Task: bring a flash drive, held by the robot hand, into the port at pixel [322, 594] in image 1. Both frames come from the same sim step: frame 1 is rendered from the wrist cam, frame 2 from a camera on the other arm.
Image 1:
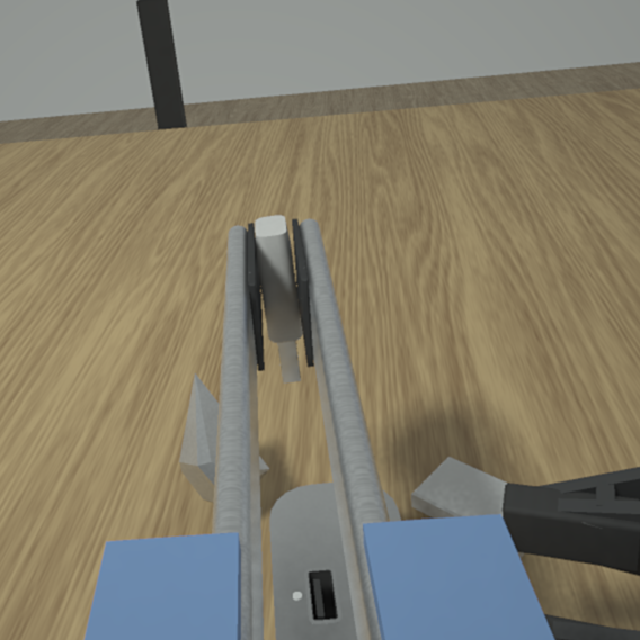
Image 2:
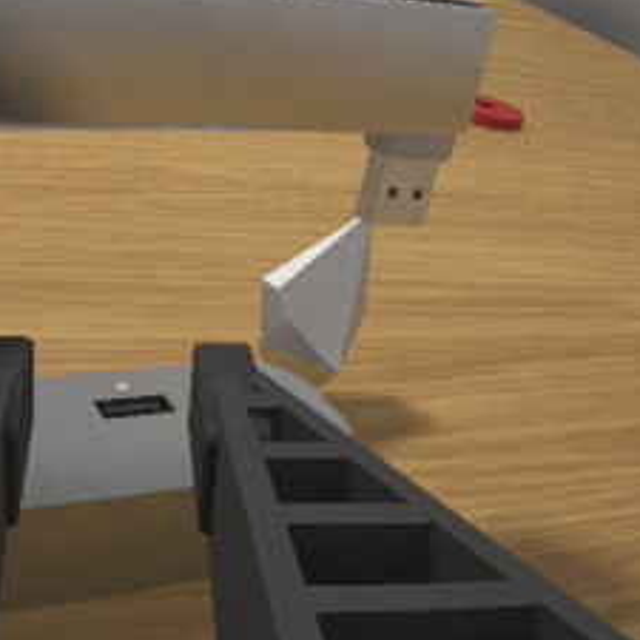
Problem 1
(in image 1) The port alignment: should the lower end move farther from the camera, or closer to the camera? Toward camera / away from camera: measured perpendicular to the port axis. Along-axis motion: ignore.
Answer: closer
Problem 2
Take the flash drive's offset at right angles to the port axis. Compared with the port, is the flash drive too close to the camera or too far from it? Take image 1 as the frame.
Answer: Too far
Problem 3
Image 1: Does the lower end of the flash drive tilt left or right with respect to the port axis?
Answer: right
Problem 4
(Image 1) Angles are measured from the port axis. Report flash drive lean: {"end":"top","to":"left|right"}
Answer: {"end":"top","to":"left"}
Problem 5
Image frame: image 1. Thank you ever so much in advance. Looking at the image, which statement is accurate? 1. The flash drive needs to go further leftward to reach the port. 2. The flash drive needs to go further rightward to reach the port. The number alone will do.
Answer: 2
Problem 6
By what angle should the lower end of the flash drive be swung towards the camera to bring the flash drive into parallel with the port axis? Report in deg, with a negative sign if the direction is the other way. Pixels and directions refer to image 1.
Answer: -1.8
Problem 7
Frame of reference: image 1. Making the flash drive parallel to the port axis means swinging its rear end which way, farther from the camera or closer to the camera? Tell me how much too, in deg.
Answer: closer, 1.8°
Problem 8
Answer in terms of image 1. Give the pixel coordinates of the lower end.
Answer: (290, 369)
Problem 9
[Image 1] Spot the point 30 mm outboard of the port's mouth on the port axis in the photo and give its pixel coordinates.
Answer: (312, 489)
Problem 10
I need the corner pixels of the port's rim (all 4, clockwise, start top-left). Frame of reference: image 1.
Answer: (307, 571), (331, 569), (338, 618), (313, 621)
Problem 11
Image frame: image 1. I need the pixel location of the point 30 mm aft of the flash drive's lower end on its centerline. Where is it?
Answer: (275, 260)
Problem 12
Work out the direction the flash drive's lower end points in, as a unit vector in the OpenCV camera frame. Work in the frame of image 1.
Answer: [0.15, 0.90, 0.41]
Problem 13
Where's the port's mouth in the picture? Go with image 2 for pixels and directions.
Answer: (134, 406)
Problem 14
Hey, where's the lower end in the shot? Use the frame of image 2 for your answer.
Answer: (388, 220)
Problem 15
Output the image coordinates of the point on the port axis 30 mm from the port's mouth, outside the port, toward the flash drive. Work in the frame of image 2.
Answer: (167, 235)
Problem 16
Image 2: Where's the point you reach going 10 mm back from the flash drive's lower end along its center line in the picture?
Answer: (403, 163)
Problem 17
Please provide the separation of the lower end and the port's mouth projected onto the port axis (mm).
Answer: 31.0 mm
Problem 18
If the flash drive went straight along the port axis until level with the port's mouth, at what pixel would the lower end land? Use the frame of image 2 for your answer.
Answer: (343, 378)
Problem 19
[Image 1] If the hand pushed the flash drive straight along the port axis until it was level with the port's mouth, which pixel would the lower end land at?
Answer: (301, 466)
